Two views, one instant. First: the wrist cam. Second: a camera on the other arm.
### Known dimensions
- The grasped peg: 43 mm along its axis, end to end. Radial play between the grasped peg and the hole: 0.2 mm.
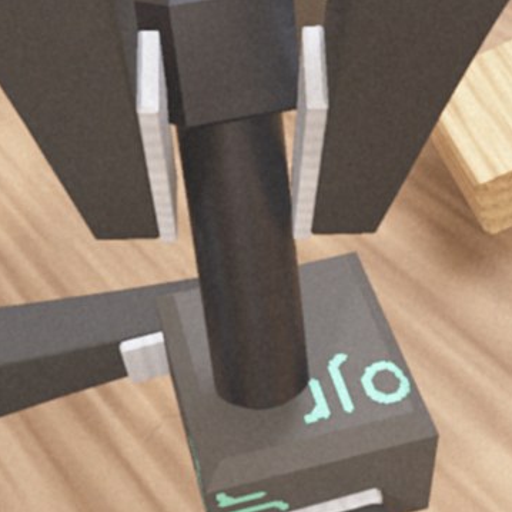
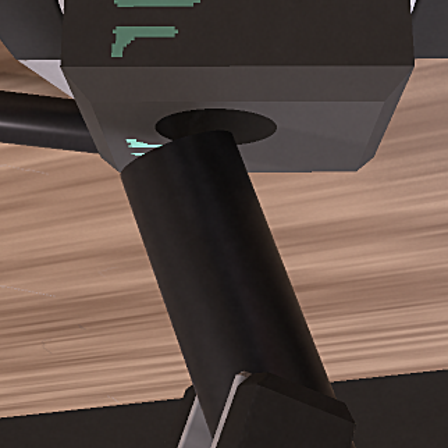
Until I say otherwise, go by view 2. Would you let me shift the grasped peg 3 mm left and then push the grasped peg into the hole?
No. That move goes the wrong way. Tilt the grasped peg's back end 21 degrees left, pivoting on its tip. Shift the grasped peg 3 mm right. Then guide it straight in.
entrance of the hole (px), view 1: (260, 370)
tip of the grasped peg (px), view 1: (261, 380)
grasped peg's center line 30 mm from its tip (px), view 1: (227, 111)
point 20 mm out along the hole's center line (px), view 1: (249, 246)
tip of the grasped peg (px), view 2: (177, 156)
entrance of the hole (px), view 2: (216, 128)
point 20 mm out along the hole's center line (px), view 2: (214, 368)
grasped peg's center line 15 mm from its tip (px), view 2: (239, 325)
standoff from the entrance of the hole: 3 mm
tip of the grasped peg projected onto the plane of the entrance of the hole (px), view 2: (177, 126)
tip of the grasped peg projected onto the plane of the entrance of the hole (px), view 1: (262, 394)
